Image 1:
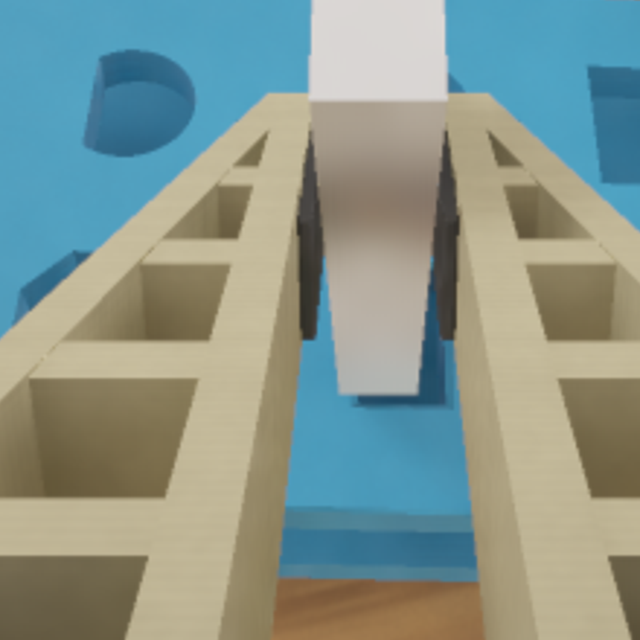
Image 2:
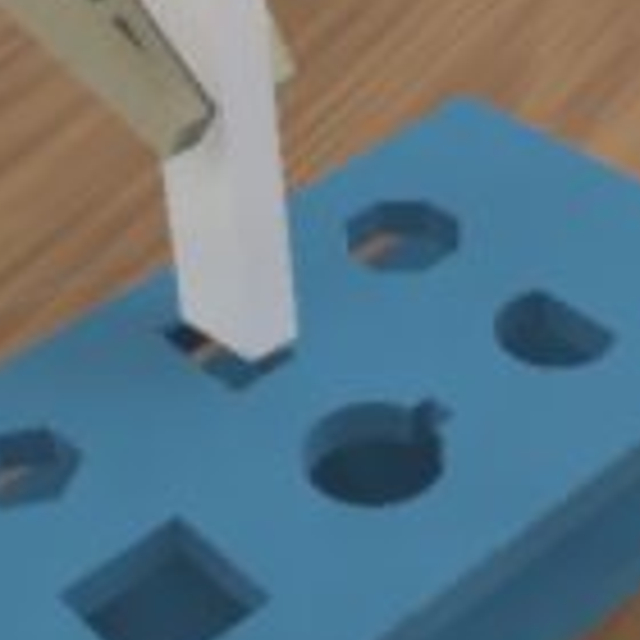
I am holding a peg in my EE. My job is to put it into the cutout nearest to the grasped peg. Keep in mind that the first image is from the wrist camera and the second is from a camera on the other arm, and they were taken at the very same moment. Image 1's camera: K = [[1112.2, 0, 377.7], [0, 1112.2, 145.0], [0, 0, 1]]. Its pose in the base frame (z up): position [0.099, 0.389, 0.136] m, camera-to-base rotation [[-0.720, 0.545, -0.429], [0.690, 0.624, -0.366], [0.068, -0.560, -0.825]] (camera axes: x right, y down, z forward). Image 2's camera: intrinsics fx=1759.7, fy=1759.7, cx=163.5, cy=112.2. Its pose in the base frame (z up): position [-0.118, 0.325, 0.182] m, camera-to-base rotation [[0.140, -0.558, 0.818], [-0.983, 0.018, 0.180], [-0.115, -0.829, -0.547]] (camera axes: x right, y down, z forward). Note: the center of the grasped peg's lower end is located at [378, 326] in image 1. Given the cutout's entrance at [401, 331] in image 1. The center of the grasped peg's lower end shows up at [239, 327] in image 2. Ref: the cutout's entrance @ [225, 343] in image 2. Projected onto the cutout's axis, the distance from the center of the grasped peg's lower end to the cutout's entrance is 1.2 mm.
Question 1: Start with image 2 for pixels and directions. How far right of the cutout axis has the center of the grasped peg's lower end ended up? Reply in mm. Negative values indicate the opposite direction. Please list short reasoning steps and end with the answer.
Lower end at [239, 327], cutout at [225, 343]
Gap along the axis ≈ 1.2 mm
Pushed straight in, it lands at [239, 334]
Its miss has a component of 15.7 px right
Scale that way ≈ 7.5 px/mm
Offset = 15.7 / 7.5 = 2.1 mm
Final answer: 2.1
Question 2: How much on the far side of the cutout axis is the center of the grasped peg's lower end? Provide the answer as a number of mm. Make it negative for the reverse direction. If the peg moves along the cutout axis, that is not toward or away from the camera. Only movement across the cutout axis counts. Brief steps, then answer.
Image 2: lower end at [239, 327], cutout at [225, 343]
Image 1: lower end at [378, 326], cutout at [401, 331]
Let g be the gap along the axis, d the offset away from image 2's camera, and s the offset to the right in image 2
s ≈ 2.1 mm
In image 2 it looks 1.9 mm out along the axis: 0.76 g + 0.65 d = 1.9
In image 1 it looks 0.0 mm out along the axis: 0.43 g - 0.83 d + 0.37 s = 0.0
Solving: g = 1.2 mm, d = 1.5 mm
Final answer: 1.5
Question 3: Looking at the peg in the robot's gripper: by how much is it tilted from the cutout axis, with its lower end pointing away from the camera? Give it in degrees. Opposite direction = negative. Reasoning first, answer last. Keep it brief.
Lower end at [239, 327]
30 mm back along its center line: [216, 129]
If it were straight, that would be at [216, 142]
The difference has a component of 14.7 px farther from the camera
At about 4.49 px/mm, that's 14.7 / 4.49 = 3.3 mm
Its rear end leans asin(3.3 / 30) = 6° that way, so its lower end points closer to the camera
Final answer: -6
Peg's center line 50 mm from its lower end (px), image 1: [378, 62]
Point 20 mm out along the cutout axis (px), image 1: [420, 238]
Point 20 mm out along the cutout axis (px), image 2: [210, 224]
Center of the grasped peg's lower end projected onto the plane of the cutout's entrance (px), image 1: [377, 330]
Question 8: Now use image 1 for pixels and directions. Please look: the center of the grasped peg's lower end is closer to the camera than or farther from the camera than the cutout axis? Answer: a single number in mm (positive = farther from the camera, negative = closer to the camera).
-0.5
